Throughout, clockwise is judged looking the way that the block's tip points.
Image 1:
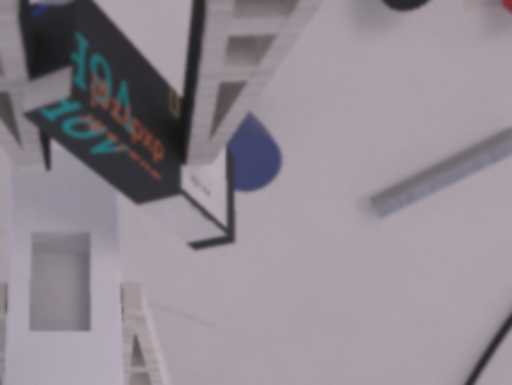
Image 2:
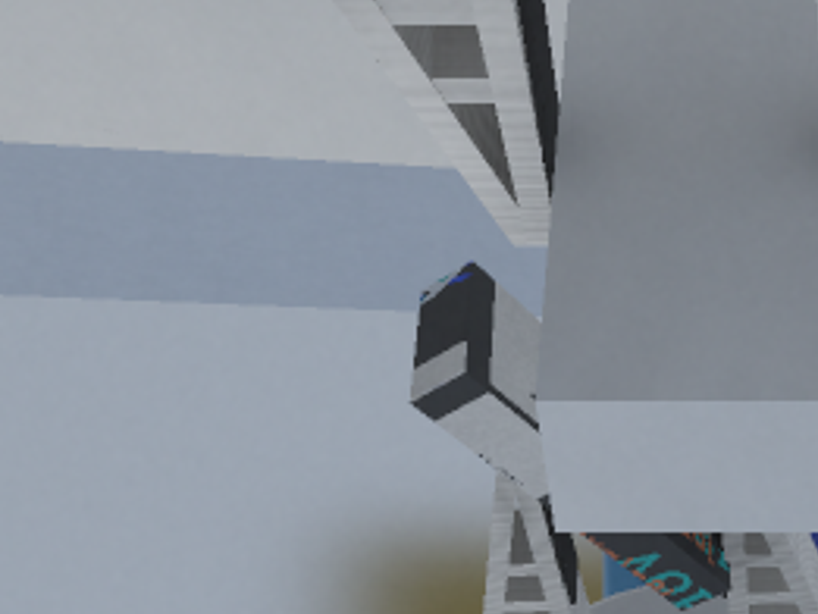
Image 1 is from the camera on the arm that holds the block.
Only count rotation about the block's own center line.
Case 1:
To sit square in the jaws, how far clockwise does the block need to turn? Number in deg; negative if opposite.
-4
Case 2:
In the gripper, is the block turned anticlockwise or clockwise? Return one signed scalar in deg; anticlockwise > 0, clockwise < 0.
-4
